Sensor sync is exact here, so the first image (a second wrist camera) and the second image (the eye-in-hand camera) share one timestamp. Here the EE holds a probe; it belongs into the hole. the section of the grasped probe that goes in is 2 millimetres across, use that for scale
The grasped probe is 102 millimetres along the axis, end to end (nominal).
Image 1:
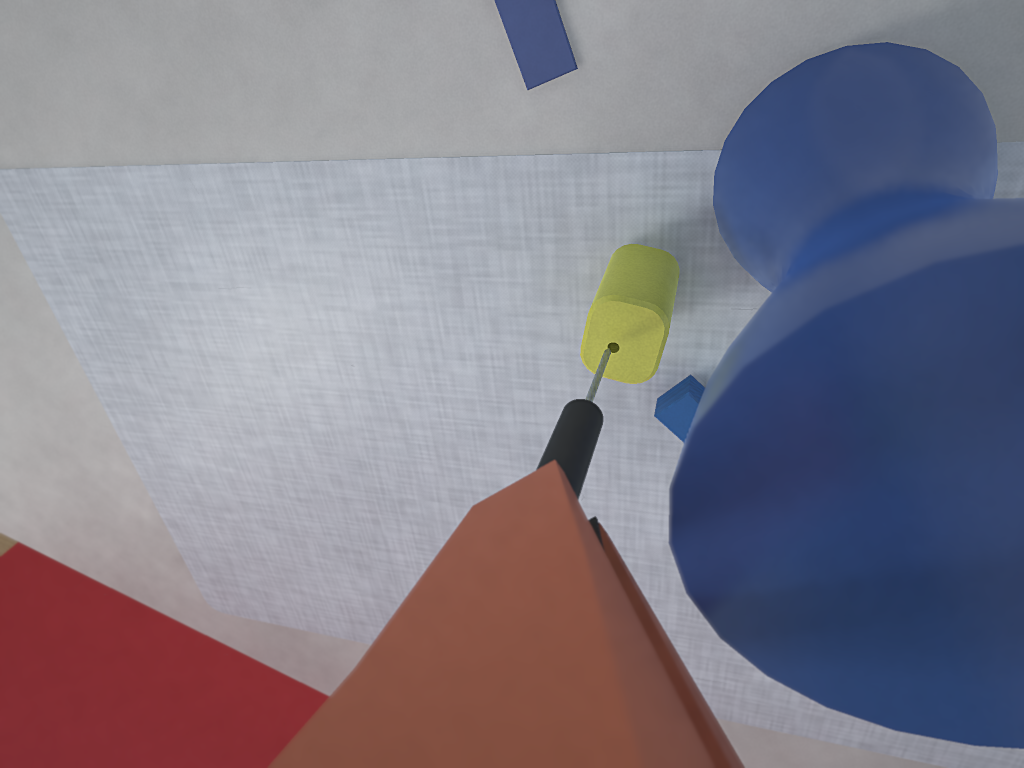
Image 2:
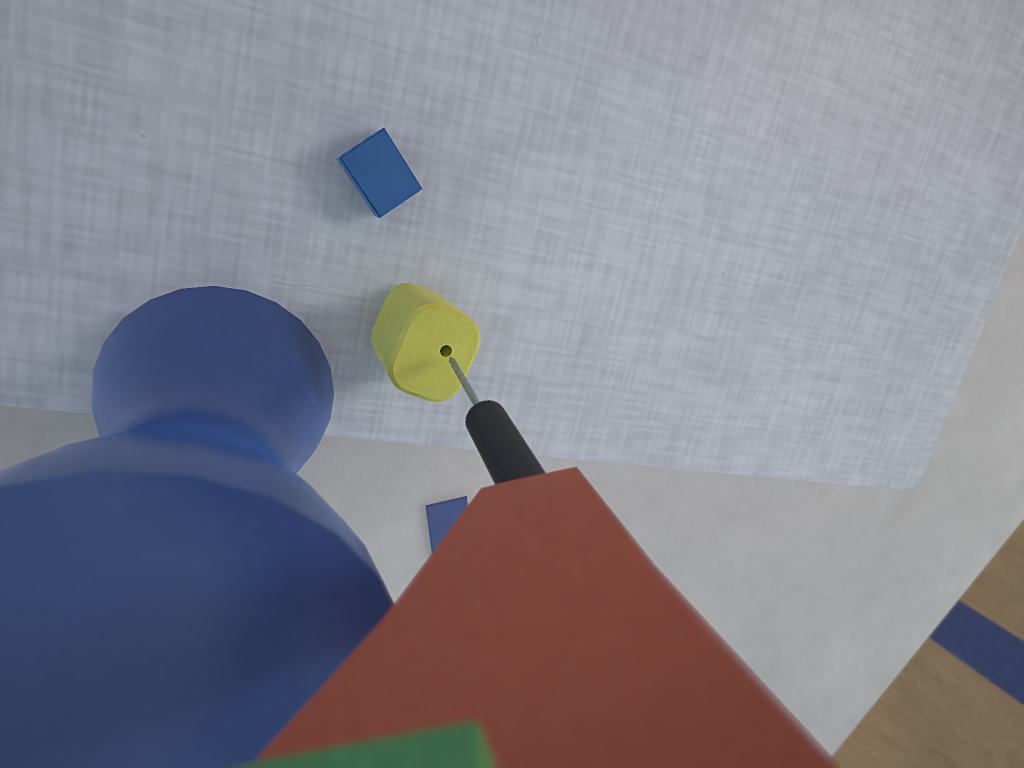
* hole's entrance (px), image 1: (613, 347)
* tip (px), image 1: (609, 348)
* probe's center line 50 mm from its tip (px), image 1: (574, 438)
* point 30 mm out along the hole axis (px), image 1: (595, 406)
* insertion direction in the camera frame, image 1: [0.28, -0.54, 0.80]
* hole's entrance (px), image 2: (446, 351)
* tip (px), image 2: (450, 357)
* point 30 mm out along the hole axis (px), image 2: (473, 380)
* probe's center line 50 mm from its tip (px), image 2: (496, 438)
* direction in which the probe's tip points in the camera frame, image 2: [-0.29, -0.39, 0.87]
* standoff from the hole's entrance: 2.5 mm
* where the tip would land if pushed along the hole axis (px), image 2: (448, 355)
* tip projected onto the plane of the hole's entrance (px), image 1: (610, 344)

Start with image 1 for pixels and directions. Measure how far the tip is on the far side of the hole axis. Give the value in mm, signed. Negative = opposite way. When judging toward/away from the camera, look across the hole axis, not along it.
-0.8

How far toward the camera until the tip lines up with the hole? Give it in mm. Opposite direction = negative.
-0.8

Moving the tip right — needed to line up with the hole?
yes

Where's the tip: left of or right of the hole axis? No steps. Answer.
left

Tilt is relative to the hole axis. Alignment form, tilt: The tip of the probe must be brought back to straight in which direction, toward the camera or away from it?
The tip must be brought back 6° toward the camera.

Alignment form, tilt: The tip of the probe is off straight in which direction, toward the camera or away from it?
The tip is off straight by 6° away from the camera.

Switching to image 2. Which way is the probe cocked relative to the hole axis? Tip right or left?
right

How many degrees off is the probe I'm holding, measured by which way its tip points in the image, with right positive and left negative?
2°

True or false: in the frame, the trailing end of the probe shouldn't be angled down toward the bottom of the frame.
True

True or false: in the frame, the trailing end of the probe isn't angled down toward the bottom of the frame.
False
